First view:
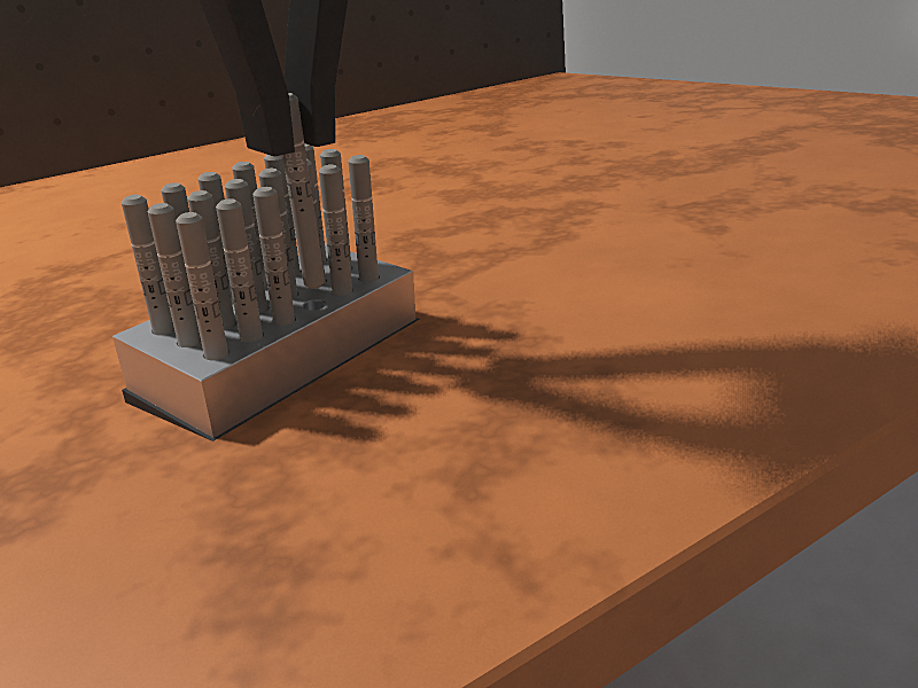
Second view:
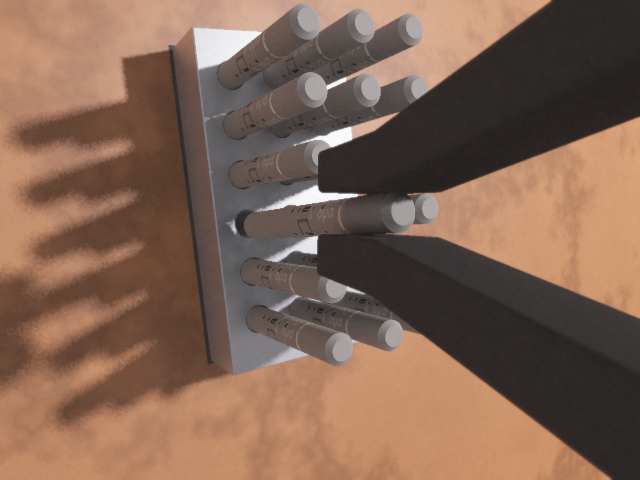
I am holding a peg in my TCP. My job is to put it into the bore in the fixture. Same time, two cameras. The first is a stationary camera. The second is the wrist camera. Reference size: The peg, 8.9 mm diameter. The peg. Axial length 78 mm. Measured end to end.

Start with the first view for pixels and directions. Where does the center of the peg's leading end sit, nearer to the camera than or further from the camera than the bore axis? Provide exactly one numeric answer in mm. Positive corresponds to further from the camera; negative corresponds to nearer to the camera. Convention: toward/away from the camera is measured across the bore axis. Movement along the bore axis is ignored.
-0.6

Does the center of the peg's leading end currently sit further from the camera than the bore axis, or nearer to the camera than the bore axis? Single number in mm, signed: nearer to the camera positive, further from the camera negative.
+0.6

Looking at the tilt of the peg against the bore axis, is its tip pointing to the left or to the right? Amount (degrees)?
2° right

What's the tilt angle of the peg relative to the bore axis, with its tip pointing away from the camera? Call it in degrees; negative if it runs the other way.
+1

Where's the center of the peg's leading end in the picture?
(314, 285)

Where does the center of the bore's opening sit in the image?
(314, 304)

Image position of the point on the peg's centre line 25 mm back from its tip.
(306, 230)

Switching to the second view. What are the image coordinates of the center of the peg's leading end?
(254, 225)

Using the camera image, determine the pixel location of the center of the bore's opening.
(248, 223)

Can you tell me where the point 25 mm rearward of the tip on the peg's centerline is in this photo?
(288, 222)

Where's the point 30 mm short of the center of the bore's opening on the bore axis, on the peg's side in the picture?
(285, 222)

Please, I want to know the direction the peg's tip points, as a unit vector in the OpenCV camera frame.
[-0.49, 0.01, 0.87]

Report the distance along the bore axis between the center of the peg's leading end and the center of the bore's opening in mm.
9.1 mm

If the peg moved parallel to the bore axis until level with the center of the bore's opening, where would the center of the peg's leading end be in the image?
(244, 225)

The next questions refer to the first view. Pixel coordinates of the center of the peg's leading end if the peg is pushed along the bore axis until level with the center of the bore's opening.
(317, 305)
